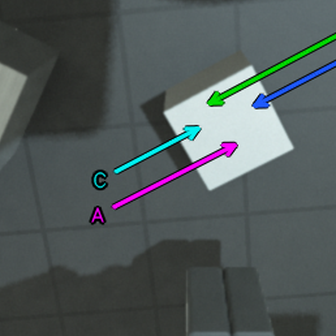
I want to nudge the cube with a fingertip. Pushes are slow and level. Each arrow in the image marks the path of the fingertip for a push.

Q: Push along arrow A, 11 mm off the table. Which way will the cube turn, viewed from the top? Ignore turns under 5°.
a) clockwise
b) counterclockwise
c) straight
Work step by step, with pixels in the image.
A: The push goes from (114, 206) to (234, 145).
In the image, it goes mostly right.
The center of mass is at (225, 117).
The push's line passes below the center of mass.
Pushing right, below the center of mass, turns it counterclockwise.
Answer: b
